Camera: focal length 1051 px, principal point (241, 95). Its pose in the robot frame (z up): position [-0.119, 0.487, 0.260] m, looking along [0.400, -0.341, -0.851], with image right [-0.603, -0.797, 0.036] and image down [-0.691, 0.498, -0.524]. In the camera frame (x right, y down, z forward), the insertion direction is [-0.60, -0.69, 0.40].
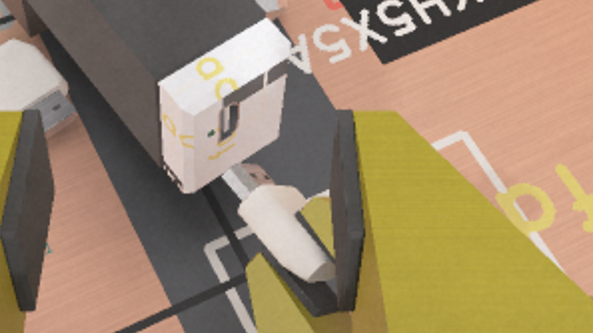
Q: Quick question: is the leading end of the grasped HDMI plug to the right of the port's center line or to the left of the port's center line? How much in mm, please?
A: 4.9 mm left

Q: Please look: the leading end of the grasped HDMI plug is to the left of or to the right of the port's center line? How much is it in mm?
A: 4.9 mm left

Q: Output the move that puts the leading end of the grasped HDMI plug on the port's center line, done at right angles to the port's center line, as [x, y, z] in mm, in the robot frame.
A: [0.0, -4.5, 2.1]

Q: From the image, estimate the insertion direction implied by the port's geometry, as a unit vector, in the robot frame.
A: [1.00, 0.00, 0.00]

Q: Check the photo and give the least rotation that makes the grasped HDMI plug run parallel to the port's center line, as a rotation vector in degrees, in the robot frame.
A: [0, -1, 0]

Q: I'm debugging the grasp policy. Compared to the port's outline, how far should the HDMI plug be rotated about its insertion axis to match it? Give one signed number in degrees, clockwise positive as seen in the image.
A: 38°

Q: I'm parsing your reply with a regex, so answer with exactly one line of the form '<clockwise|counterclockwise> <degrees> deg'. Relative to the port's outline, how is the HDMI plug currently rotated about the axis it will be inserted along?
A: counterclockwise 38 deg
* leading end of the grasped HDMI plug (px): (242, 170)
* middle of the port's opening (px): (228, 121)
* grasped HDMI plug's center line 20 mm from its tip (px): (297, 234)
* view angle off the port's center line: 67°
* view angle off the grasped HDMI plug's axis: 68°
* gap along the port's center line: 11.2 mm
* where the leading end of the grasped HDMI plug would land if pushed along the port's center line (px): (213, 135)
